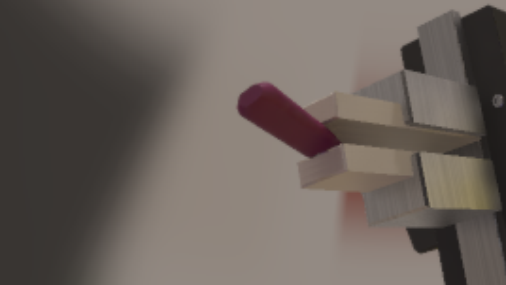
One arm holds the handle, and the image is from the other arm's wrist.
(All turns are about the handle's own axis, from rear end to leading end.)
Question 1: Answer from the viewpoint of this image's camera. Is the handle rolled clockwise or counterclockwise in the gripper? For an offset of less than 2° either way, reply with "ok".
counterclockwise
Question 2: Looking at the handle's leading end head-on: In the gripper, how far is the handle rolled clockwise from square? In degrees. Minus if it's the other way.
-25.0
